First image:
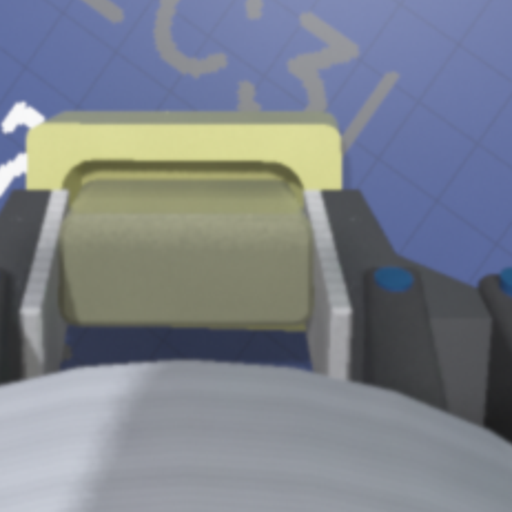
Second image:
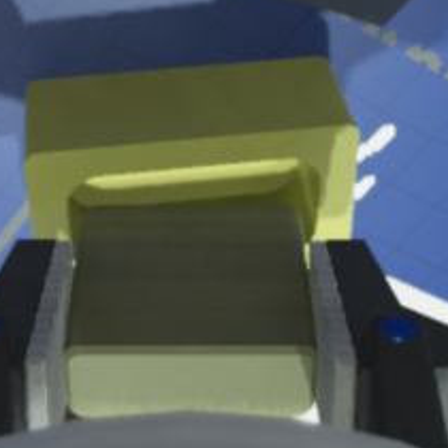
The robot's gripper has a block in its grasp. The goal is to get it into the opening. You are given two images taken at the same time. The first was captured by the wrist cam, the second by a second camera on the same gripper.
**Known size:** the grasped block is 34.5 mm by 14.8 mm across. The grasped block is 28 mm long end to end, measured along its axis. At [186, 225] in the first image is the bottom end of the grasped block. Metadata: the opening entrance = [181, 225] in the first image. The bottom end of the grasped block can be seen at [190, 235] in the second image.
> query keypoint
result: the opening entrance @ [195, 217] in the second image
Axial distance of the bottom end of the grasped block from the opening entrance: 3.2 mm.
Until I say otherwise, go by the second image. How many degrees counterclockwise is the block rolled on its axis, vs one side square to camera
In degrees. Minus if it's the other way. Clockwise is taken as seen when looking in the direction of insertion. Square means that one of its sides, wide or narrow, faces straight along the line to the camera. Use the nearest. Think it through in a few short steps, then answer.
Across its leading end, its midline runs from [88, 235] to [293, 235]
Square to the camera, that would run from [88, 235] to [293, 235]
So it's rolled about 0°
Final answer: 0
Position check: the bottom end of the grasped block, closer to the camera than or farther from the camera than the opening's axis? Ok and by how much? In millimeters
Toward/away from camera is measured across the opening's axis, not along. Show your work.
The second image: leading end at [190, 235], opening at [195, 217]
The first image: leading end at [186, 225], opening at [181, 225]
Let g be the gap along the axis, d the offset away from the second image's camera, and s the offset to the right in the second image
s ≈ -1.3 mm
In the second image it looks 2.6 mm out along the axis: 0.7 g + 0.71 d = 2.6
In the first image it looks -0.4 mm out along the axis: 0.25 g - 0.76 d + 0.59 s = -0.4
Solving: g = 3.2 mm, d = 0.6 mm
Final answer: farther, 0.6 mm
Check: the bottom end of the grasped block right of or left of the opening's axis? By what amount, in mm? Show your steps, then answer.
Leading end at [190, 235], opening at [195, 217]
Gap along the axis ≈ 3.2 mm
Pushed straight in, it lands at [188, 221]
Its miss has a component of 7.7 px left
Scale that way ≈ 6.17 px/mm
Offset = 7.7 / 6.17 = 1.2 mm
Final answer: left, 1.2 mm
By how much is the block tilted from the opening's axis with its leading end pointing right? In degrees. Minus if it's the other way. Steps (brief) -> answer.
Leading end at [190, 235]
20 mm back along its center line: [190, 338]
If it were straight, that would be at [208, 336]
The difference has a component of 17.7 px left
At about 7.01 px/mm, that's 17.7 / 7.01 = 2.5 mm
Its tail end leans asin(2.5 / 20) = 7° that way, so its leading end points right
Final answer: 7
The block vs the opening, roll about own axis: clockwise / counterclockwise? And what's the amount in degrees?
clockwise, 1°
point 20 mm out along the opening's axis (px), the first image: [163, 256]
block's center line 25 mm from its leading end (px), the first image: [186, 265]
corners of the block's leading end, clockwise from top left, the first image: [85, 184], [287, 184], [287, 266], [84, 266]
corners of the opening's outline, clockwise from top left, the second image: [63, 180], [322, 155], [315, 251], [73, 276]
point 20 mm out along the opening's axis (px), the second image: [213, 314]
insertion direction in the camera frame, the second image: [-0.13, -0.51, 0.85]
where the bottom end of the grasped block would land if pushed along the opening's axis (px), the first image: [188, 220]
